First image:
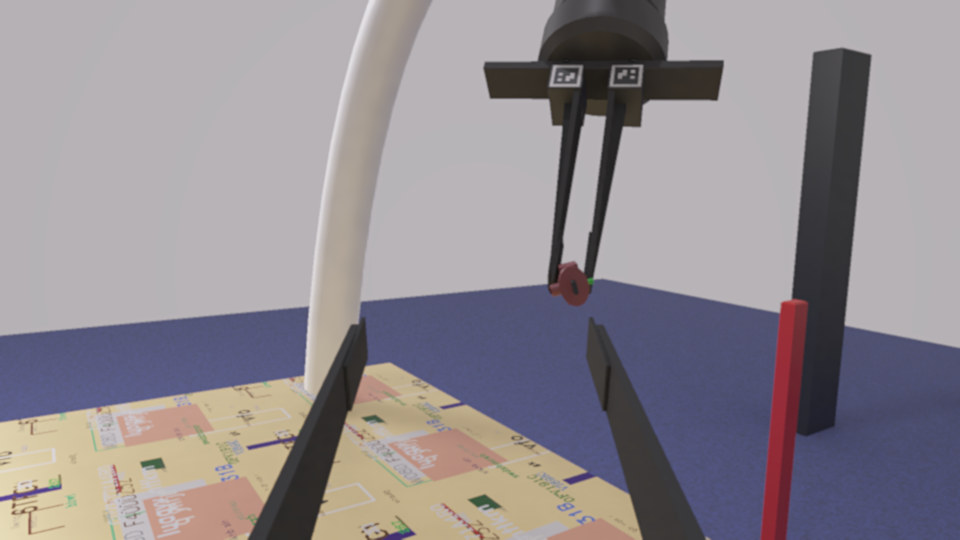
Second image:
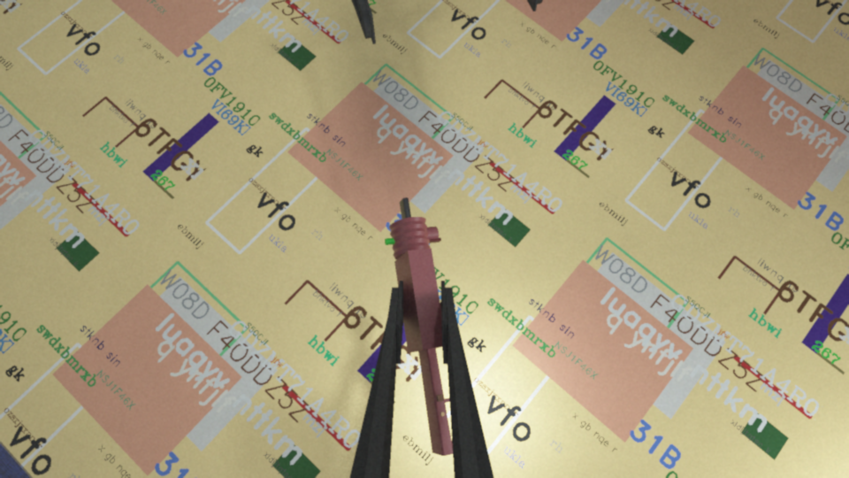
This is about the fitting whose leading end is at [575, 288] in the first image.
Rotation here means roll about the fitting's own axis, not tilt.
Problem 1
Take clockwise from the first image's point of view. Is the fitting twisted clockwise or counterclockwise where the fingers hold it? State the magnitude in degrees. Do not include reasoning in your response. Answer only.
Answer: counterclockwise, 18°
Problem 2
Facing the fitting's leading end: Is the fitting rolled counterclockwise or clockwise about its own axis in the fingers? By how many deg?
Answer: counterclockwise, 18°
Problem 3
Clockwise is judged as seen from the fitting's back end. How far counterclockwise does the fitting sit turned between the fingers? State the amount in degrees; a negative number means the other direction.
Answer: -18
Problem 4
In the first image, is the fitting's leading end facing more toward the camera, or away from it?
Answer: toward
